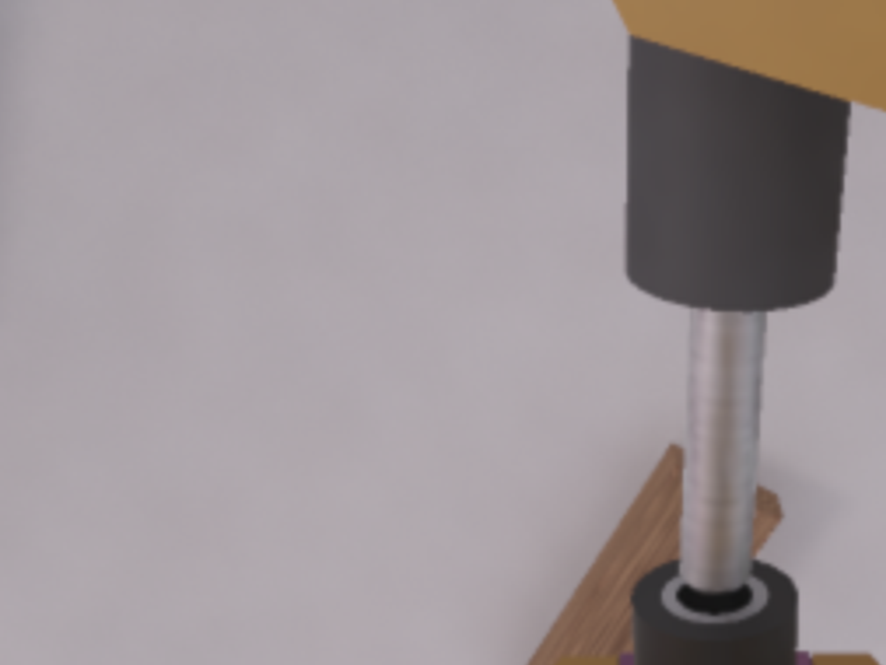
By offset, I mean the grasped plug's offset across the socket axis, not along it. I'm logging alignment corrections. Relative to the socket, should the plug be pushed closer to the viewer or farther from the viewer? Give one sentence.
It should be pushed closer to the viewer.
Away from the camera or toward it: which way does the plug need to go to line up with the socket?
toward
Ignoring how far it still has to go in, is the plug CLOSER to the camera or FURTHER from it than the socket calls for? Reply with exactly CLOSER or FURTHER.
FURTHER
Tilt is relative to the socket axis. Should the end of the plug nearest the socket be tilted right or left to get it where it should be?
right
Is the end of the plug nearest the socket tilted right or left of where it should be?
left
